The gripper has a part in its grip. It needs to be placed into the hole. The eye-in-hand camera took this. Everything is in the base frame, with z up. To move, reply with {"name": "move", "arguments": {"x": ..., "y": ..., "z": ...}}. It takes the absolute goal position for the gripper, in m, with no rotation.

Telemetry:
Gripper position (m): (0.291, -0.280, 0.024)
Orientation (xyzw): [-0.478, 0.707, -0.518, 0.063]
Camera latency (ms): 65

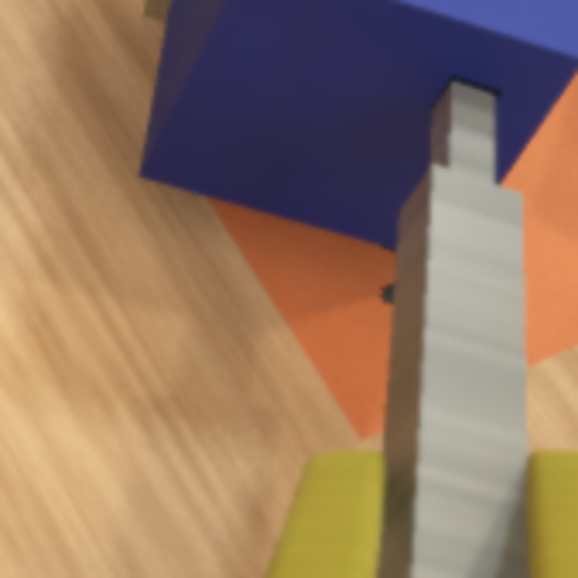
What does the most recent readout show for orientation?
[-0.478, 0.707, -0.518, 0.063]
